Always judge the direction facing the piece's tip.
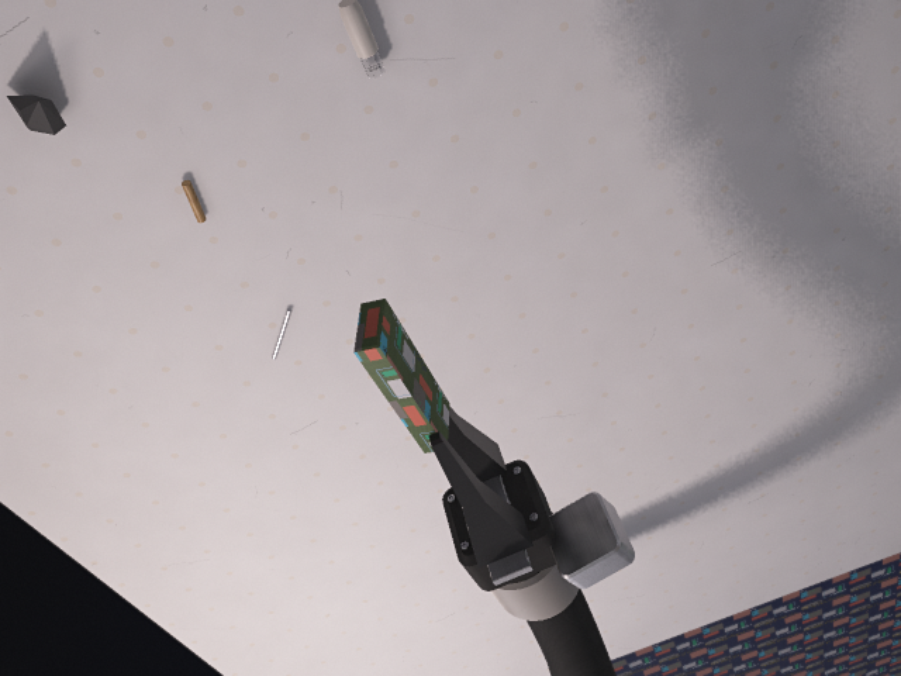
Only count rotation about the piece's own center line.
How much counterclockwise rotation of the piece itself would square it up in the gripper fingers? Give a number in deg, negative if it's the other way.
17

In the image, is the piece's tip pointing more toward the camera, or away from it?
Toward
